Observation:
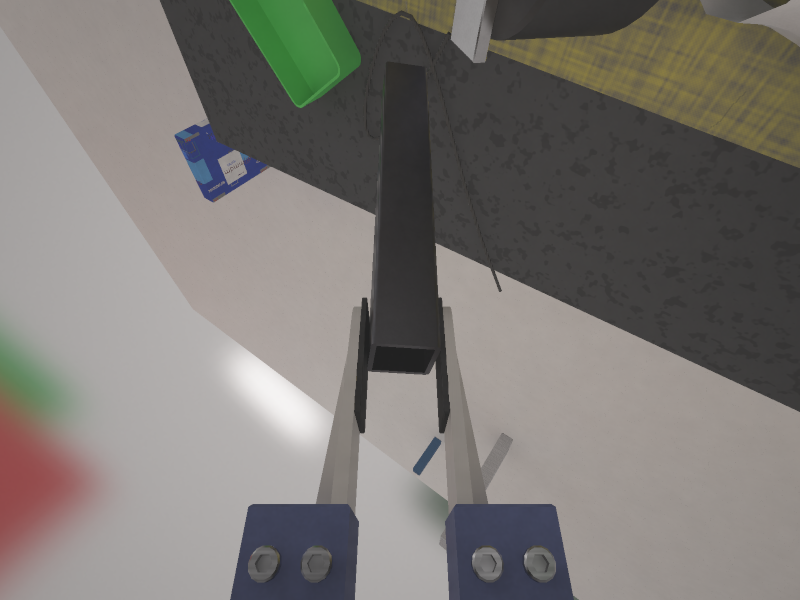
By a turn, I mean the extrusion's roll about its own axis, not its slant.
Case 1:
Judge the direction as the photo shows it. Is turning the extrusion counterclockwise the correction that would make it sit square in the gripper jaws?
Yes
